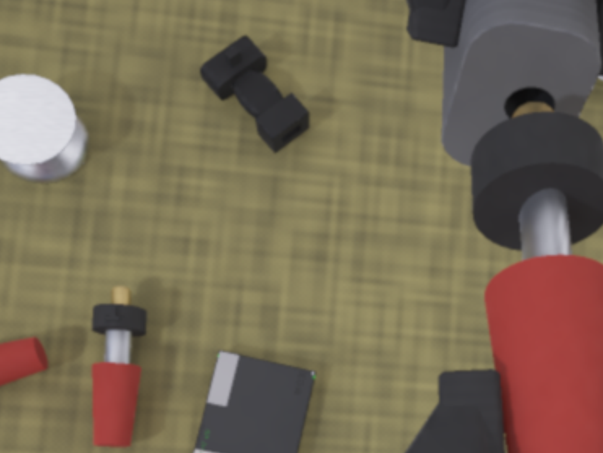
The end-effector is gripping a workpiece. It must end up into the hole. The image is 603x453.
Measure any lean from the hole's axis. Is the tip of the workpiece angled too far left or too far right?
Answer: Too far left
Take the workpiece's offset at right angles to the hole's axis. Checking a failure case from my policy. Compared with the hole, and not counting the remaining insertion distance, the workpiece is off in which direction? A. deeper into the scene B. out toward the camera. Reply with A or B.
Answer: B
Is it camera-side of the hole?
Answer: Yes.
